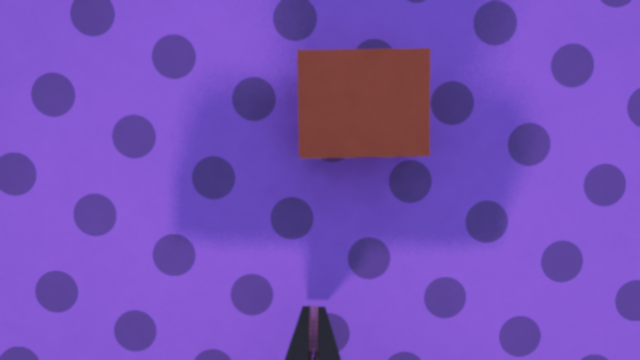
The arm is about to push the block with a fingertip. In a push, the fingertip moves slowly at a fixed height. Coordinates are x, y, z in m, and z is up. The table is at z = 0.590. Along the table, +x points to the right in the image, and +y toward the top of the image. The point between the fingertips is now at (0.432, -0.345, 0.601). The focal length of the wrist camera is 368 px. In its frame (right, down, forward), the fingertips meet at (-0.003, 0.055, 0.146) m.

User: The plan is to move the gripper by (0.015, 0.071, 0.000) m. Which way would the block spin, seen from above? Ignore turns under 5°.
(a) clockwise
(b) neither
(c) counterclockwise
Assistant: b

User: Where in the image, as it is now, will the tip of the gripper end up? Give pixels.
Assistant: (352, 137)

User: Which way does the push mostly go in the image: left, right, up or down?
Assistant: up

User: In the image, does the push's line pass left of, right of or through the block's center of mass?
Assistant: Through it

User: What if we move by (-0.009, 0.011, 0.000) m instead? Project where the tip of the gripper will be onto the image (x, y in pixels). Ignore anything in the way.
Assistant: (291, 291)
